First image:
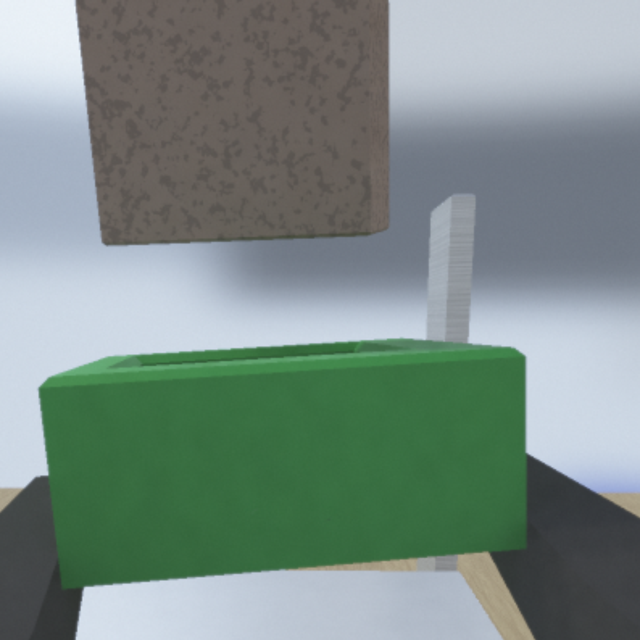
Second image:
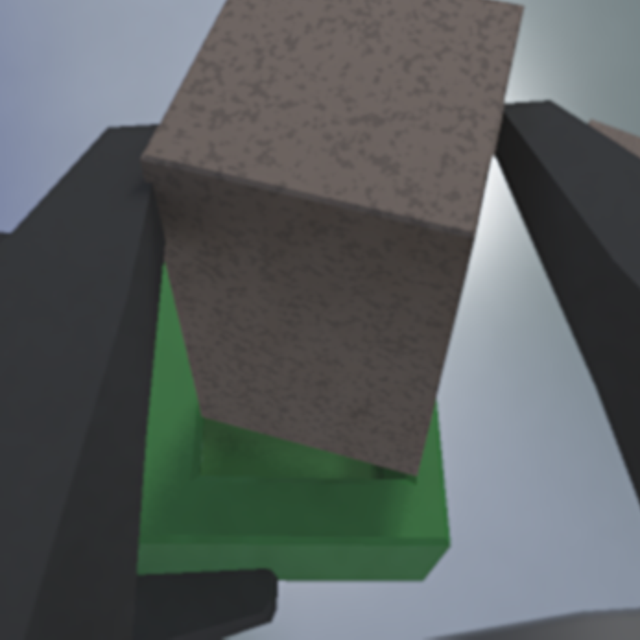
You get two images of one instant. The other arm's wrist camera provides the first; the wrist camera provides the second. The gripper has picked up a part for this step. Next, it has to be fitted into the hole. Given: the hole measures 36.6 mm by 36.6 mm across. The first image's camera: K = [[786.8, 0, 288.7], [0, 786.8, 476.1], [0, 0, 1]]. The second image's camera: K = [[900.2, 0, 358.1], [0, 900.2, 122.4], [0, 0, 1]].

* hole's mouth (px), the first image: [254, 352]
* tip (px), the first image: [261, 237]
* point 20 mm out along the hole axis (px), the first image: [245, 213]
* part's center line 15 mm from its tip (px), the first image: [256, 128]
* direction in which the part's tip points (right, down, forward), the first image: [0.04, 0.95, 0.31]
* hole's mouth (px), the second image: [306, 376]
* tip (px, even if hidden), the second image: [337, 347]
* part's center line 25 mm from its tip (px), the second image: [340, 272]
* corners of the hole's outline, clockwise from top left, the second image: [214, 286], [395, 294], [408, 476], [200, 473]
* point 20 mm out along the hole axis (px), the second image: [319, 325]
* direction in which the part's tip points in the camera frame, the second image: [-0.04, 0.65, 0.76]
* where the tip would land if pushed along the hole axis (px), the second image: [325, 388]
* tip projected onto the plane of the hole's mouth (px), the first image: [269, 350]

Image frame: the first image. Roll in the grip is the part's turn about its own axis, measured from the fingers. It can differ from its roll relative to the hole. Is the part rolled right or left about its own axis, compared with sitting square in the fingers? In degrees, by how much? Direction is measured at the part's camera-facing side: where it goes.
21.1 degrees left

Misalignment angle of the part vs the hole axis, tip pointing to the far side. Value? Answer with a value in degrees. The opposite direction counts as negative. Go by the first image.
6.8

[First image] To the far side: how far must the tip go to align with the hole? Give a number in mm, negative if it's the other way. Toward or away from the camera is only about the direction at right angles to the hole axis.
-3.7

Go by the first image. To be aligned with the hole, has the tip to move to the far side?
no

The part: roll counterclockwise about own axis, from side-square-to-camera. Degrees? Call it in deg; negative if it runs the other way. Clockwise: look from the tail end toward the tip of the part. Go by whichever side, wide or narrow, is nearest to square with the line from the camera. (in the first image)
-12.5

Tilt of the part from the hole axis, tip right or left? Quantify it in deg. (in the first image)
0.6 degrees left

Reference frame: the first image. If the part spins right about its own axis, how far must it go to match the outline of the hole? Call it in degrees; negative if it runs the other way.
16.7

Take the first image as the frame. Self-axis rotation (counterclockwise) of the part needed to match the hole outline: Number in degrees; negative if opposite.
16.7

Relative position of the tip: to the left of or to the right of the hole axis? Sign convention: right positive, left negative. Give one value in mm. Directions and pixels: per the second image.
4.1

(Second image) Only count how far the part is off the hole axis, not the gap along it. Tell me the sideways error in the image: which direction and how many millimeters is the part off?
Right, 4.1 mm
